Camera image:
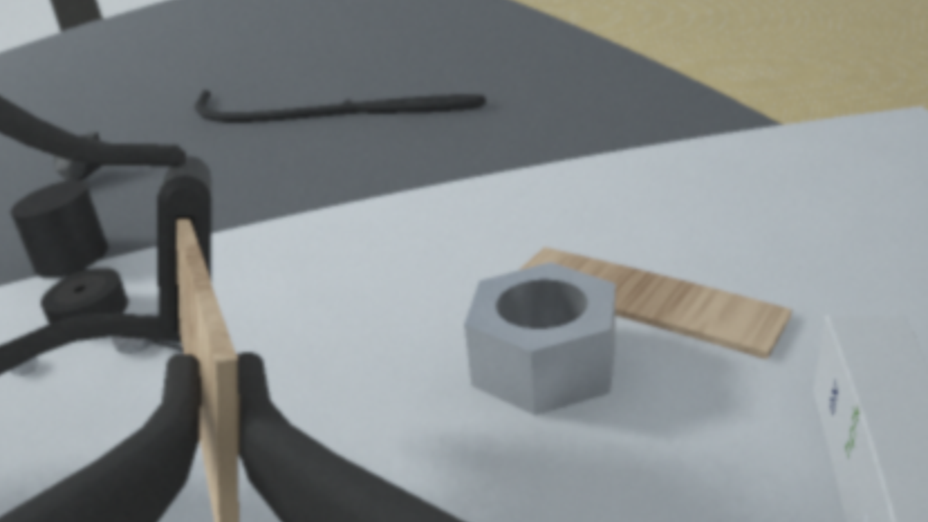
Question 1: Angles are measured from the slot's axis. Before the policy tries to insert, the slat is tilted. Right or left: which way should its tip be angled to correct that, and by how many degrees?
Right, 5 degrees
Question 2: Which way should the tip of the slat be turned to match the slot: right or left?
Right
